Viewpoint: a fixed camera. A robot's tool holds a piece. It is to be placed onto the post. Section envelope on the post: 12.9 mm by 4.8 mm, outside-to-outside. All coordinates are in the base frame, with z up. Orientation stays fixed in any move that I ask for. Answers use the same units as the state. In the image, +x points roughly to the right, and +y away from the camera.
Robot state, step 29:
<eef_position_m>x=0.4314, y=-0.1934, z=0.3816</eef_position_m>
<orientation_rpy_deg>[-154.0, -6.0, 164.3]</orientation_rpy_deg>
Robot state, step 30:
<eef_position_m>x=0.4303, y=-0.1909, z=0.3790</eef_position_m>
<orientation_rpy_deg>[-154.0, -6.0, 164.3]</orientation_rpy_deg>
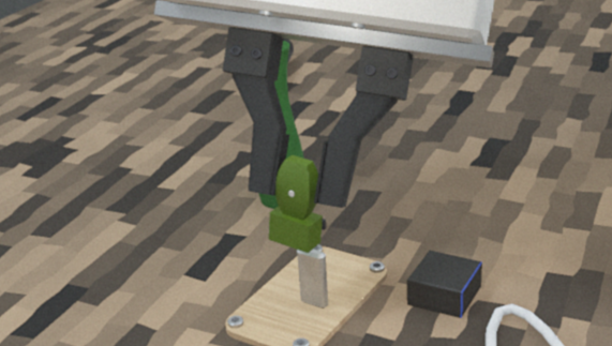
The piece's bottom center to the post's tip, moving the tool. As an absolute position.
x=0.4363, y=-0.1817, z=0.3687
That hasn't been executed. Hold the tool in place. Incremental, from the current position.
x=0.0000, y=0.0000, z=0.0000
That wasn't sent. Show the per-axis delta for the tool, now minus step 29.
x=-0.0011, y=0.0025, z=-0.0026
